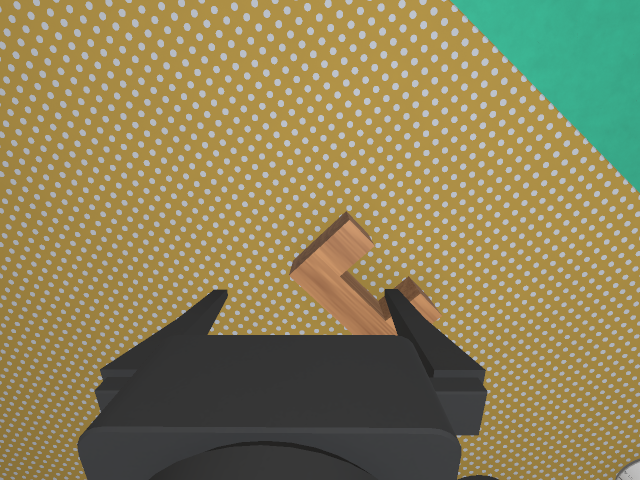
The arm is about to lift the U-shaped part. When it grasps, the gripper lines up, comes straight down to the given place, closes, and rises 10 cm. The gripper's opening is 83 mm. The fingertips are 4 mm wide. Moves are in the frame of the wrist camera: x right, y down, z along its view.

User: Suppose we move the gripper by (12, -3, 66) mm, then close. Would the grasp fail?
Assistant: Yes.

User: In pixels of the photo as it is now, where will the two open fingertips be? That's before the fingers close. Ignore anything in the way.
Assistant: (271, 272) and (380, 272)
